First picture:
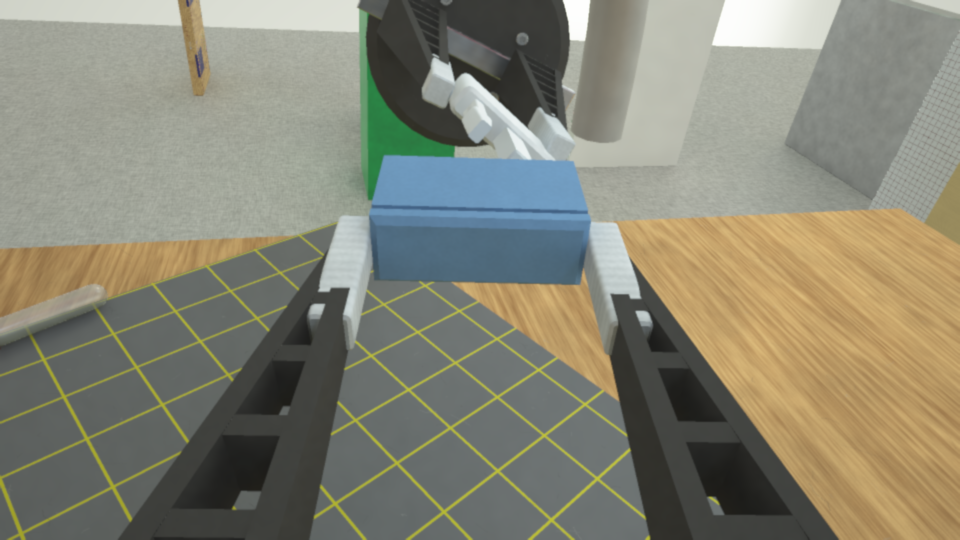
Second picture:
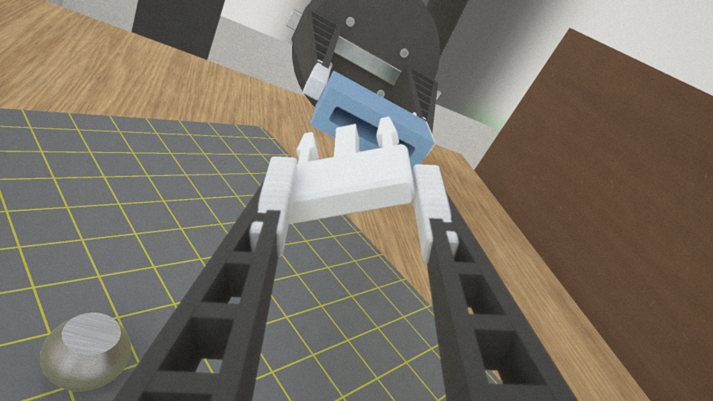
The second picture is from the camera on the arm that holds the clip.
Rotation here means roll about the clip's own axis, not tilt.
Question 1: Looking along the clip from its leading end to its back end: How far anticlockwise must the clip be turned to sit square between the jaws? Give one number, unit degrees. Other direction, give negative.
+16
